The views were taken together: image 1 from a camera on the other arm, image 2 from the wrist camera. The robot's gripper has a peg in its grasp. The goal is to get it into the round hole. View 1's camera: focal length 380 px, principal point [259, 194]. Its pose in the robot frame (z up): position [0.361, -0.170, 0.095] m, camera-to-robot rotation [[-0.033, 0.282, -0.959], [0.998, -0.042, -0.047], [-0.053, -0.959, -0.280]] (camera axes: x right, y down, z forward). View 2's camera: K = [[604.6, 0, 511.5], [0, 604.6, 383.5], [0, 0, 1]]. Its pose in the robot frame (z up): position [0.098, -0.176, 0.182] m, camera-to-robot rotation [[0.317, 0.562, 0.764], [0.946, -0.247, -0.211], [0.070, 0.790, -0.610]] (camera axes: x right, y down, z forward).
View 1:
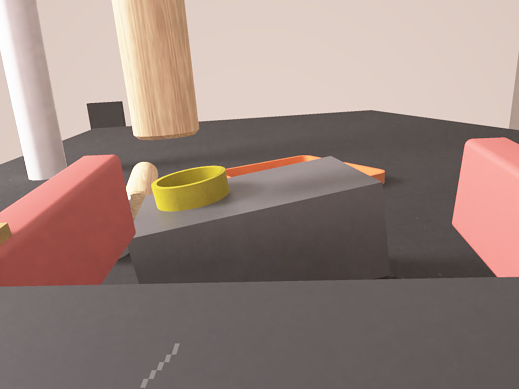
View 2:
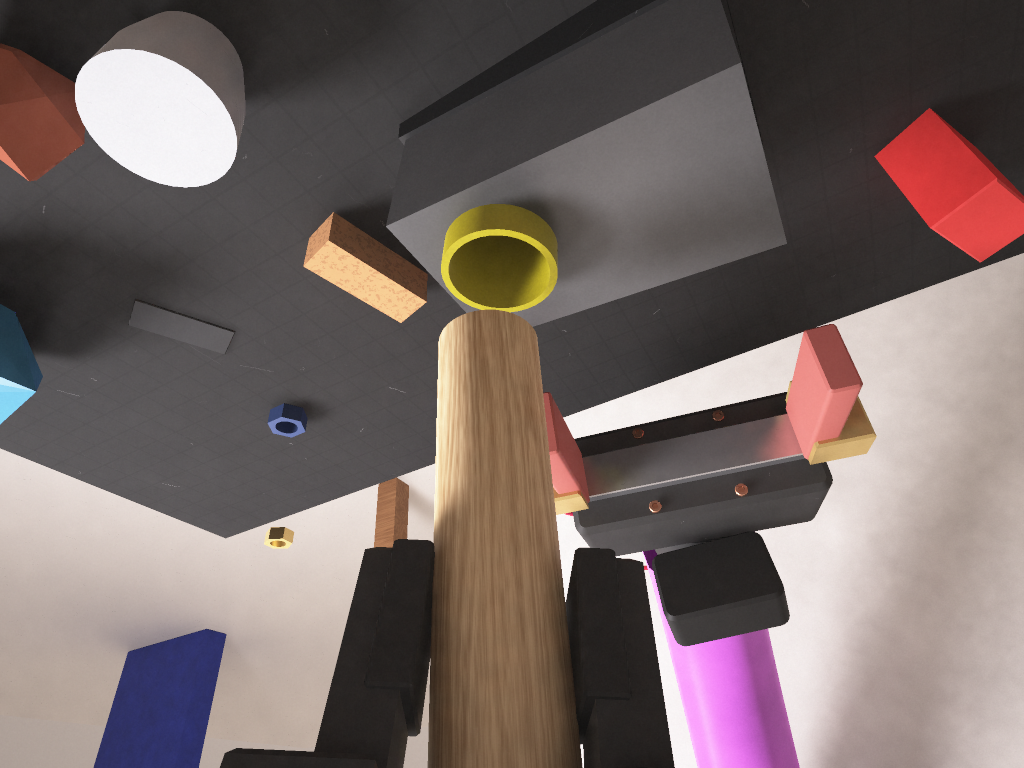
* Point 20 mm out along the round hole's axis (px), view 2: [495, 331]
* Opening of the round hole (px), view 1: [188, 176]
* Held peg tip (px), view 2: [488, 339]
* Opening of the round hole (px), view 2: [499, 274]
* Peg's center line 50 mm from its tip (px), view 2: [495, 518]
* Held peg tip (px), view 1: [167, 135]
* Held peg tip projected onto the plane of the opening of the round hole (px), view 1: [178, 180]
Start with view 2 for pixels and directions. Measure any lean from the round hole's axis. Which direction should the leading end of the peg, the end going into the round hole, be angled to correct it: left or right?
right
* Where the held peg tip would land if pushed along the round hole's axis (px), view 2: [492, 286]
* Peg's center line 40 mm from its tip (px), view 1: [152, 27]
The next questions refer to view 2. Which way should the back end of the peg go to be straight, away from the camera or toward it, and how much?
Away from the camera, 4 degrees.
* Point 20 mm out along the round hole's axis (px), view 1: [177, 129]
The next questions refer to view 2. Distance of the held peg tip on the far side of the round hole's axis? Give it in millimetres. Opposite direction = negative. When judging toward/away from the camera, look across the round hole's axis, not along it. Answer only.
4.9
